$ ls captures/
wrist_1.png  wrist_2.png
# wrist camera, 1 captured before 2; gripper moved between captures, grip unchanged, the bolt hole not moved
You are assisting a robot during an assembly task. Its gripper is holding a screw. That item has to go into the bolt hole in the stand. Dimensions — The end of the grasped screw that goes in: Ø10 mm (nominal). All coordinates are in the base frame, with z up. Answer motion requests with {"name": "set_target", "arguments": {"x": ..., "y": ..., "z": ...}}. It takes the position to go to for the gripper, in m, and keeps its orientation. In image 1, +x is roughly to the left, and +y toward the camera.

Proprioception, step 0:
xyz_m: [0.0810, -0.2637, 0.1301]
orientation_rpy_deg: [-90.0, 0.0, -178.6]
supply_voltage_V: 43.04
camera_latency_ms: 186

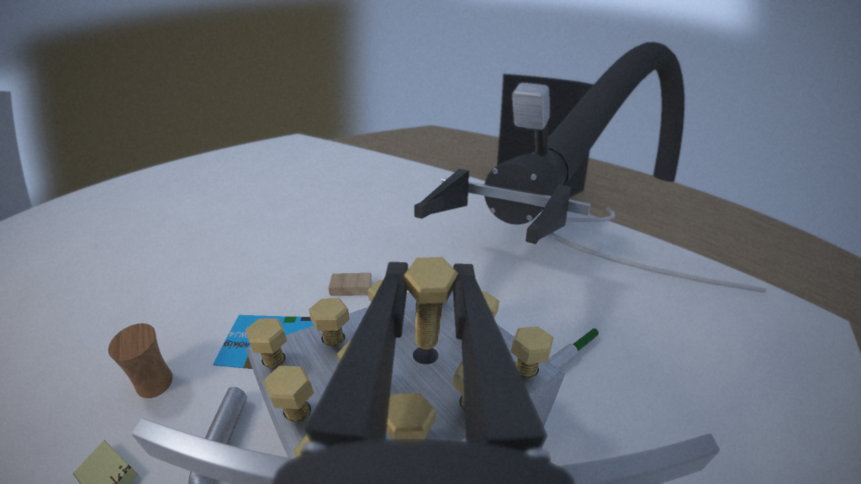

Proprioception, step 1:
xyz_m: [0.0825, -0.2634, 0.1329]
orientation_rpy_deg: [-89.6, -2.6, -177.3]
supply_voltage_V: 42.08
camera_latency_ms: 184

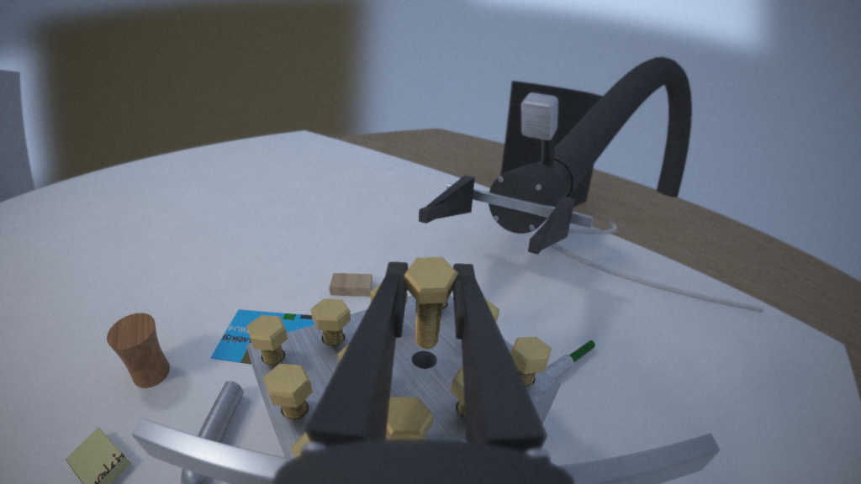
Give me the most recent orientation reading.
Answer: [-89.6, -2.6, -177.3]
